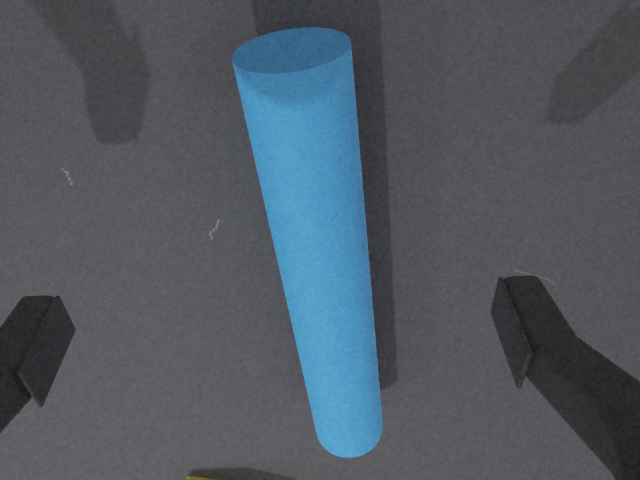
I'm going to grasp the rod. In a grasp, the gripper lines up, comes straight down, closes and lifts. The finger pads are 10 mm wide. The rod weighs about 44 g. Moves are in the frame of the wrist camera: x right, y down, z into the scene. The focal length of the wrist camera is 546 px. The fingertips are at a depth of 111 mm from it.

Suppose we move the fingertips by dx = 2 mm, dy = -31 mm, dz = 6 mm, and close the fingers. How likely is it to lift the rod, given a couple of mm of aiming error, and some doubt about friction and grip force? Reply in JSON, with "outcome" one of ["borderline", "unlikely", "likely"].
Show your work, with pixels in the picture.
Open fingertips: (89, 164) and (494, 146)
Their height above the table: 10 mm
Way in: clear.
The fingers overlap it by 12 mm from their tips.
Width at the pads: 23 mm
Once gripped, the pads press on it about 5° from head-on.
Weight: about 44 g
Center of mass: (328, 291), 40 mm horizontally from the middle of where it's gripped
The pads can hold that.
Answer: {"outcome": "likely"}

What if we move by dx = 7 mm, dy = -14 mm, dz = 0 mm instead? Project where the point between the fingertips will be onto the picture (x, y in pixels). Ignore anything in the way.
(314, 236)

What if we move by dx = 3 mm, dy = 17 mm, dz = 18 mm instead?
(300, 368)

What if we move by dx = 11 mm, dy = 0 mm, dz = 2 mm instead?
(333, 300)
